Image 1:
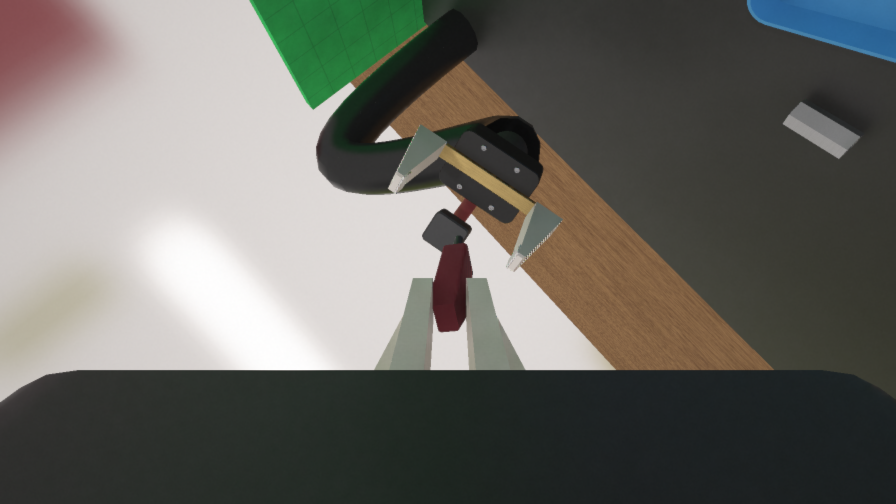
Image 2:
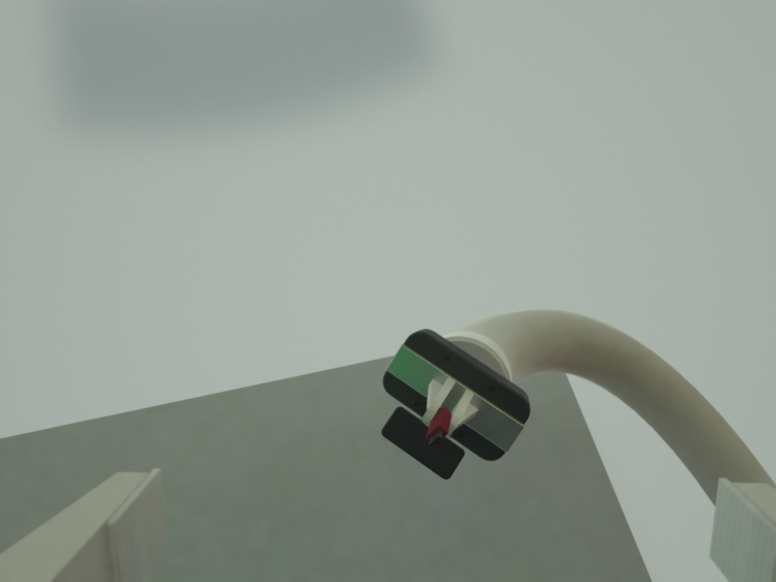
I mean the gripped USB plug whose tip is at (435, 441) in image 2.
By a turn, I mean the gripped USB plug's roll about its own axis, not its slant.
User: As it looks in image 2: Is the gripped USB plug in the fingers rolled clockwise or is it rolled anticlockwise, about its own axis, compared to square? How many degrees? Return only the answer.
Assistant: 11° clockwise

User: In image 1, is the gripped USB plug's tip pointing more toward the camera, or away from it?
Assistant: Away
